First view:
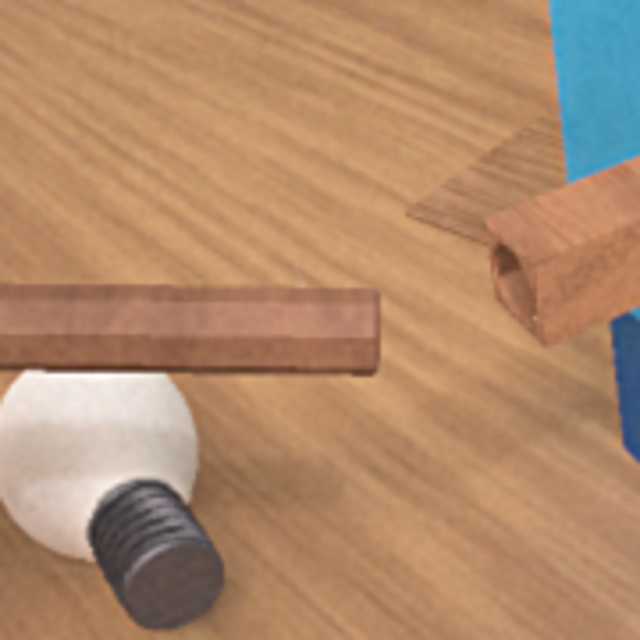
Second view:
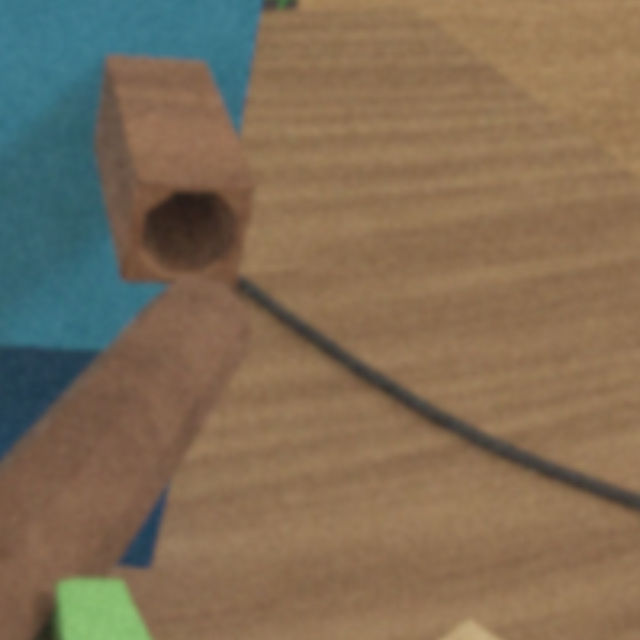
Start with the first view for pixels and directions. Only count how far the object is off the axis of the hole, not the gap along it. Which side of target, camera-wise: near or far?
Far.
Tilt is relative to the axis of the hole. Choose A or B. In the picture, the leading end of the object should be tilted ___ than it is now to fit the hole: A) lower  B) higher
B
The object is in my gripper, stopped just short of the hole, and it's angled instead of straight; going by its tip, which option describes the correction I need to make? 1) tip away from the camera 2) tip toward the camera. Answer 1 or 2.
1
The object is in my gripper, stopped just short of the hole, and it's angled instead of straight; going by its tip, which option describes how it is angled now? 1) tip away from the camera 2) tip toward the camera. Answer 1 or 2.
2
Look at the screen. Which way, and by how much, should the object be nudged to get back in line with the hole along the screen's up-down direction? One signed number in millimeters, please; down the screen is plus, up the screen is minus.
+1.4 mm
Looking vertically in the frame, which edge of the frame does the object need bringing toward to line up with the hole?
The bottom edge
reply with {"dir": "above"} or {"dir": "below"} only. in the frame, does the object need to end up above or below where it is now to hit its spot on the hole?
{"dir": "below"}
